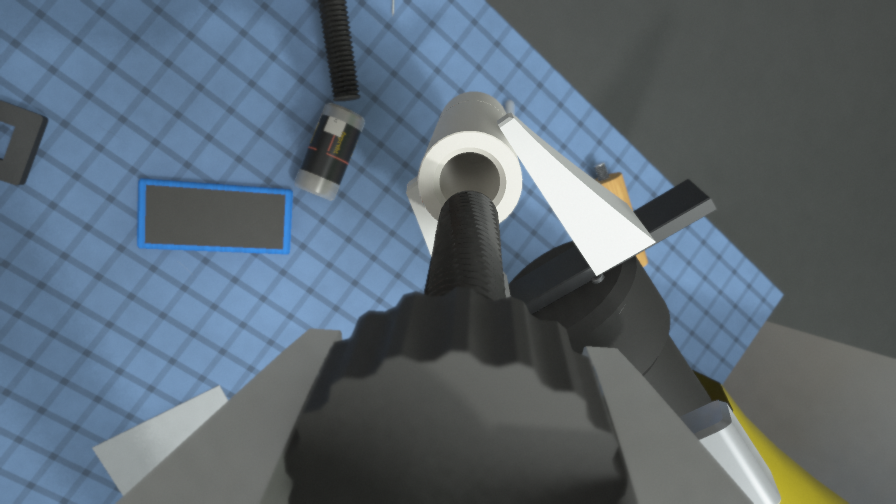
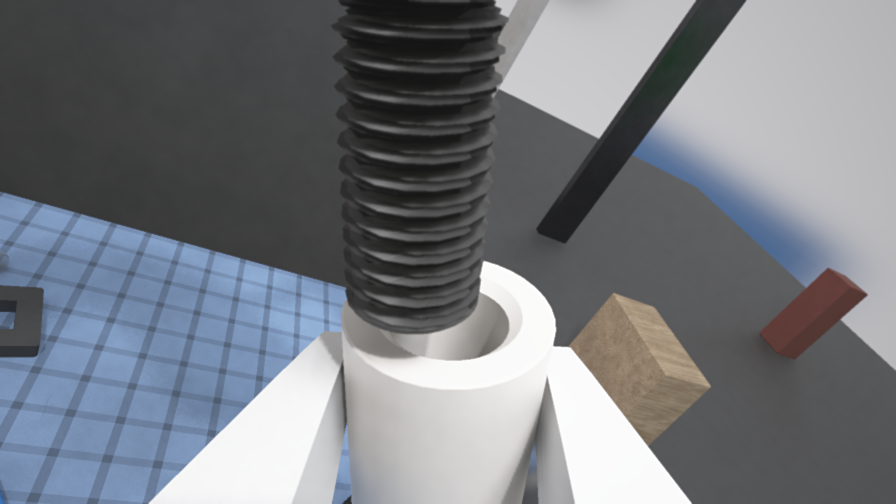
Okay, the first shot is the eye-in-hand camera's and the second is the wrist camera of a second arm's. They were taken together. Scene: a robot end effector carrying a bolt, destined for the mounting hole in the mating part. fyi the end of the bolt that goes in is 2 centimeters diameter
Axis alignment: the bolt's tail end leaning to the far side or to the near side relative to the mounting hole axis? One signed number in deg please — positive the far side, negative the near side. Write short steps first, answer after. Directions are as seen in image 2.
Leading end at (413, 295)
30 mm back along its center line: (418, 91)
If it were straight, that would be at (418, 91)
The difference has a component of 0.0 px to the near side
At about 2.25 px/mm, that's 0.0 / 2.25 = 0.0 mm
Its tail end leans asin(0.0 / 30) = 0° that way
Answer: 0
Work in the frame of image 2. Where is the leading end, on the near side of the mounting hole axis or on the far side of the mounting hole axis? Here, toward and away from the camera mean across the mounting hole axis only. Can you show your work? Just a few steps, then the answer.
Image 2: leading end at (413, 295), mounting hole at (448, 310)
Image 1: leading end at (469, 217), mounting hole at (469, 183)
Let g be the gap along the axis, d the offset away from image 2's camera, and s the offset to the right in image 2
s ≈ -5.6 mm
In image 2 it looks 1.8 mm out along the axis: 0.8 g + 0.6 d + 0.02 s = 1.8
In image 1 it looks 11.2 mm out along the axis: 0.28 g - 0.73 d - 0.63 s = 11.2
Solving: g = 8.0 mm, d = -7.4 mm
Answer: near side
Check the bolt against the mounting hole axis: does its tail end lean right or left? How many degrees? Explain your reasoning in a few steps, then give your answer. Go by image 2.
Leading end at (413, 295)
30 mm back along its center line: (418, 91)
If it were straight, that would be at (418, 91)
The difference has a component of 0.0 px left
At about 8.36 px/mm, that's 0.0 / 8.36 = 0.0 mm
Its tail end leans asin(0.0 / 30) = 0° that way
Answer: 0 degrees
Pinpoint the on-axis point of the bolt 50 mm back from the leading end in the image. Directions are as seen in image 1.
(464, 285)
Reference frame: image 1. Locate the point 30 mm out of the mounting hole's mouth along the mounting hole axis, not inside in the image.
(467, 212)
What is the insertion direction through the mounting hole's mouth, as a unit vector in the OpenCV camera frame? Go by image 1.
[0.06, -0.39, 0.92]
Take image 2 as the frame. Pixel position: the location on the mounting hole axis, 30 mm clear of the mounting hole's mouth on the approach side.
(460, 137)
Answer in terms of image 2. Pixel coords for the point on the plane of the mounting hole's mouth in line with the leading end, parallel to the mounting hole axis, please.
(412, 337)
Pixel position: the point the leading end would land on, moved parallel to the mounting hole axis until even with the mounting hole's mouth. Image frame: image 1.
(469, 209)
